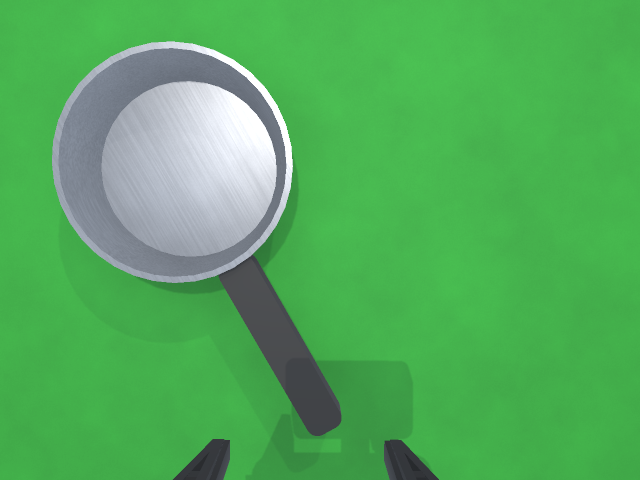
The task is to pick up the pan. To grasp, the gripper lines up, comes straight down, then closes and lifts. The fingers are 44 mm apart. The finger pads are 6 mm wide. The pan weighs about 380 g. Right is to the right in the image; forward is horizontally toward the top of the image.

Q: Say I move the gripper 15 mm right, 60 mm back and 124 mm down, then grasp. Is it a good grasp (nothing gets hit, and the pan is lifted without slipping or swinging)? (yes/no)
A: no
